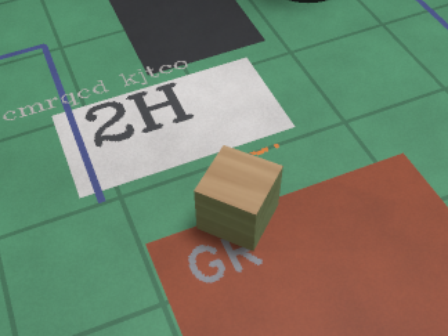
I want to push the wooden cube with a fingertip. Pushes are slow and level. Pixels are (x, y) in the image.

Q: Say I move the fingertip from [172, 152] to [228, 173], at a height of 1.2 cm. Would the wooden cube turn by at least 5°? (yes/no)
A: yes
